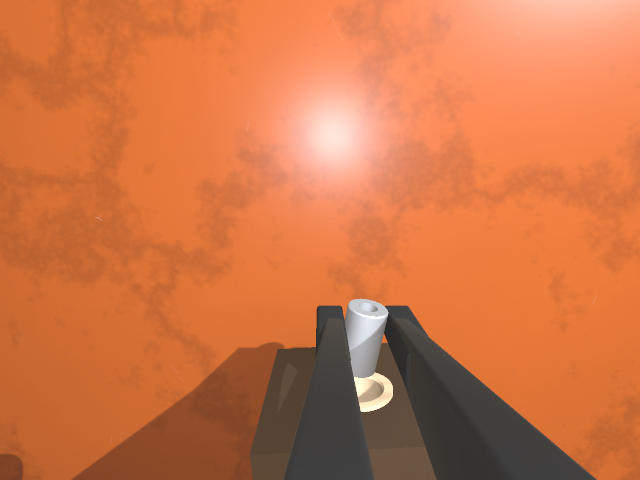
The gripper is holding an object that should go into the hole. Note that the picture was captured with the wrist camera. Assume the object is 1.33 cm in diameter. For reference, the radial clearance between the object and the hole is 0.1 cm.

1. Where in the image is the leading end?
(355, 365)

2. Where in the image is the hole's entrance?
(359, 388)

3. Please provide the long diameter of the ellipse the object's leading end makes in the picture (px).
40 px

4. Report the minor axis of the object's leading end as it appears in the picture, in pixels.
21 px

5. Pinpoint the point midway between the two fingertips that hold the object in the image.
(362, 319)

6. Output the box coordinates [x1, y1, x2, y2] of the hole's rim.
[337, 376, 382, 401]

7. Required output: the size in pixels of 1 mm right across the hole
2.9

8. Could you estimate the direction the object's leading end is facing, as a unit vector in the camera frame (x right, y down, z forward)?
[-0.17, 0.94, 0.29]

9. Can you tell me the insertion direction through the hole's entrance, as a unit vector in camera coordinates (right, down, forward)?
[0.08, 0.97, 0.23]

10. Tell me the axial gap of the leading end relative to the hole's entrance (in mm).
8.6 mm

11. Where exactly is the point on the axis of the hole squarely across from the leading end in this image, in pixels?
(358, 365)

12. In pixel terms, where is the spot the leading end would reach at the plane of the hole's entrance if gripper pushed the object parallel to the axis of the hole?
(357, 388)

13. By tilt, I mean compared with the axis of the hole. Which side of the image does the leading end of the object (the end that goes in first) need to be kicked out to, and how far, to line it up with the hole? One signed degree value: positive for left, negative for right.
-14°

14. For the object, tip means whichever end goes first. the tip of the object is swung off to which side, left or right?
left

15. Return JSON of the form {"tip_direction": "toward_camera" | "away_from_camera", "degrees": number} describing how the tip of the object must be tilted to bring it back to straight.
{"tip_direction": "toward_camera", "degrees": 3}

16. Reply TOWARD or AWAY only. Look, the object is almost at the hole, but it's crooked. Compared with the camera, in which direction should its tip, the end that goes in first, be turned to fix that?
TOWARD

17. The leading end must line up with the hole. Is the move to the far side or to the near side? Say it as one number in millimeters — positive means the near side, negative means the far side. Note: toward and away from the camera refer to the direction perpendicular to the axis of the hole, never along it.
-0.3
